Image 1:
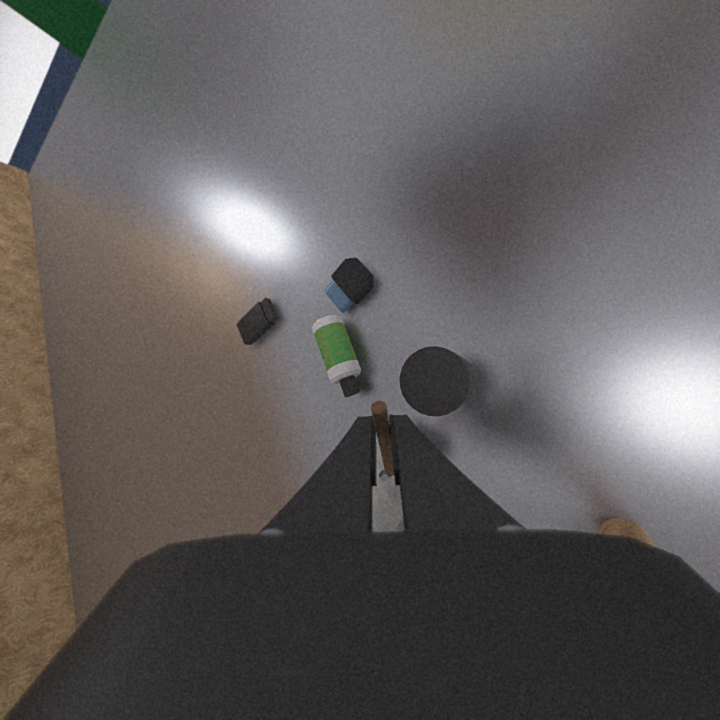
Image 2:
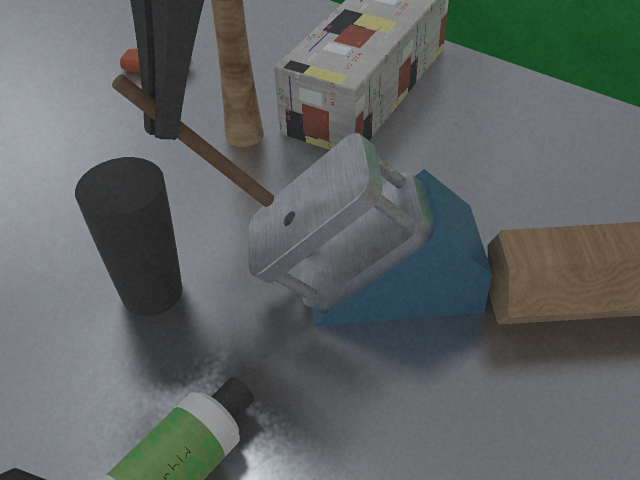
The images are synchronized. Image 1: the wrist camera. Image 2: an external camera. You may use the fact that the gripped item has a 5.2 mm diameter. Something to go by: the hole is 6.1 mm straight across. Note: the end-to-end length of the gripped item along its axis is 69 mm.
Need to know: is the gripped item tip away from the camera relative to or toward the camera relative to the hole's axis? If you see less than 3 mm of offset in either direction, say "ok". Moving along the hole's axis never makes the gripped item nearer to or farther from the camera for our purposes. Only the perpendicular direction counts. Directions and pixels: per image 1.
ok

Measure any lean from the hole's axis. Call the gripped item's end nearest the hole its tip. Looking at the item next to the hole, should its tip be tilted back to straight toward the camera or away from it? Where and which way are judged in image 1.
Its tip should be tilted back toward the camera.

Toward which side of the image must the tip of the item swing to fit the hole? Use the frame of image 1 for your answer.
Left

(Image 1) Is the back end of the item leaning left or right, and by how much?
Left, 2.1°
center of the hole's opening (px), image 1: (384, 475)
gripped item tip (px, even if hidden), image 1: (390, 471)
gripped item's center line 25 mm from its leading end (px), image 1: (387, 454)
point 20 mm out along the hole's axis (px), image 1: (383, 459)
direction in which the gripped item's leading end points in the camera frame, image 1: [0.13, 0.60, 0.79]
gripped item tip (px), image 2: (269, 201)
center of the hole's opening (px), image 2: (289, 218)
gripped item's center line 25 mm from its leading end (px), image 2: (219, 161)
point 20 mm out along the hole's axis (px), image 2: (247, 191)
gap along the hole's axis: 9 mm
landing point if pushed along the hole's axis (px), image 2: (287, 213)
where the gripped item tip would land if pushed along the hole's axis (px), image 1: (390, 477)
